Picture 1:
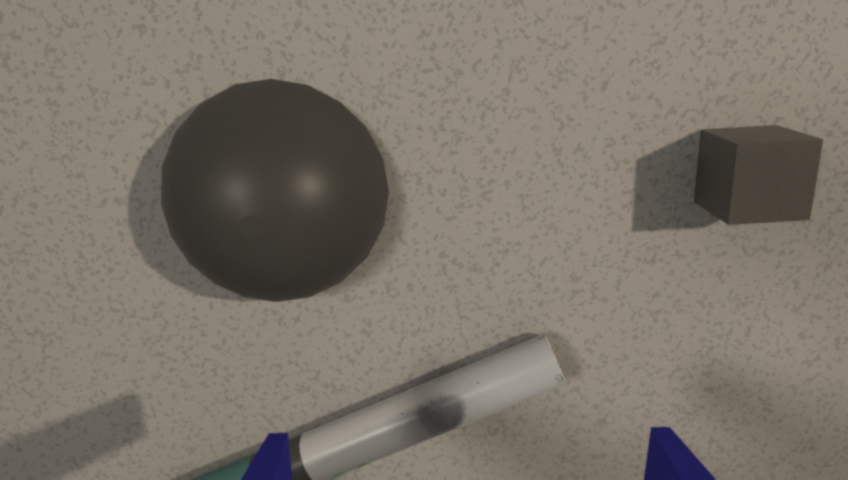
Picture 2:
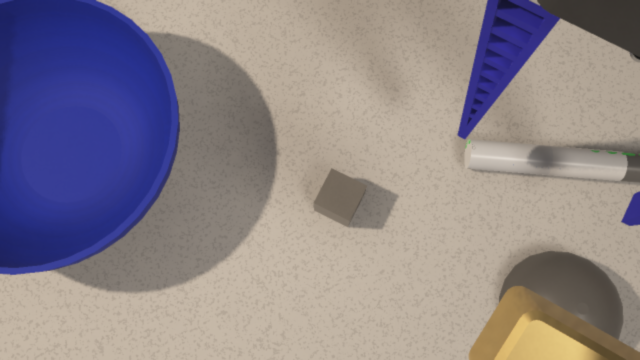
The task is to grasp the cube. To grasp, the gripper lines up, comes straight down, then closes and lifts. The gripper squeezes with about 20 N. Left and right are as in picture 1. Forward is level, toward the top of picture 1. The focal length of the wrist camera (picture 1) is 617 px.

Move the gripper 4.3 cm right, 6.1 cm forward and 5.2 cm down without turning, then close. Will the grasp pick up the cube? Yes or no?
No

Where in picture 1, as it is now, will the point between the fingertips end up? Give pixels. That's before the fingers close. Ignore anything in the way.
(622, 129)

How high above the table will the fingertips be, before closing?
0.8 cm

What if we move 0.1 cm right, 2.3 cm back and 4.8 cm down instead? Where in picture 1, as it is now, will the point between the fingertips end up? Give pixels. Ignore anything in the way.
(458, 414)

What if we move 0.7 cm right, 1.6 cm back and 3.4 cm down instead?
(483, 420)

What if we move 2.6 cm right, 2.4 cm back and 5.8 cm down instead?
(536, 396)
